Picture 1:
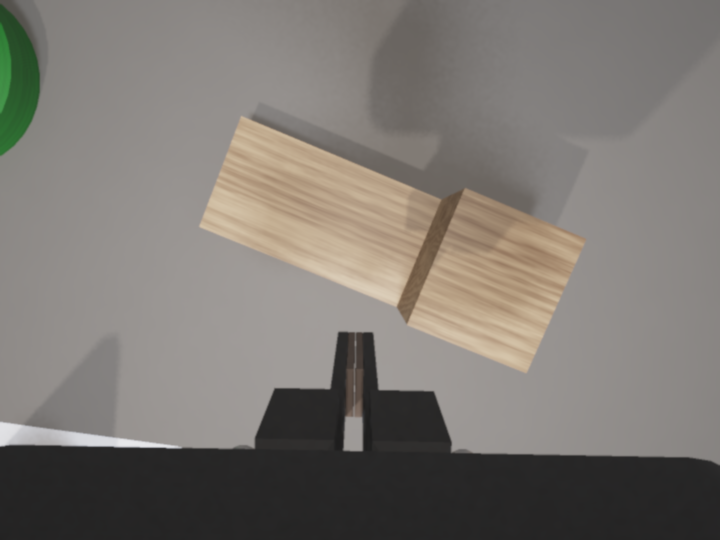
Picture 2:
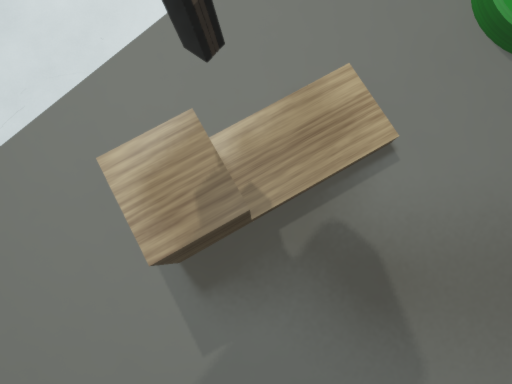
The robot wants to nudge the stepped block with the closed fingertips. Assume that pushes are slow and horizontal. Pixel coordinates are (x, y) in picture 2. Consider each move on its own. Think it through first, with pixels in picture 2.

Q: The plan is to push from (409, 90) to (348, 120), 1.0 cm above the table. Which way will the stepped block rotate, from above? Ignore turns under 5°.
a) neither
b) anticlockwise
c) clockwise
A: Center of mass: (227, 175)
The line of the push goes through the center of mass.
That leaves almost no lever to turn it.
Answer: a

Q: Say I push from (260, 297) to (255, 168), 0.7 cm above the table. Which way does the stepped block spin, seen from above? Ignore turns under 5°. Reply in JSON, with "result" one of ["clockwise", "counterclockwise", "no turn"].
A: Center of mass: (227, 175)
Looking along the push, its line passes 1.6 cm right of the center of mass.
Pushing on the right turns it counterclockwise.
Answer: {"result": "counterclockwise"}

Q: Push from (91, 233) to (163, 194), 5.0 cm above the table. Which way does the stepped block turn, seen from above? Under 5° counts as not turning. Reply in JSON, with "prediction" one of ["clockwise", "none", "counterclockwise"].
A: Center of mass: (227, 175)
Looking along the push, its line passes 0.1 cm right of the center of mass.
That leaves almost no lever to turn it.
Answer: {"prediction": "none"}
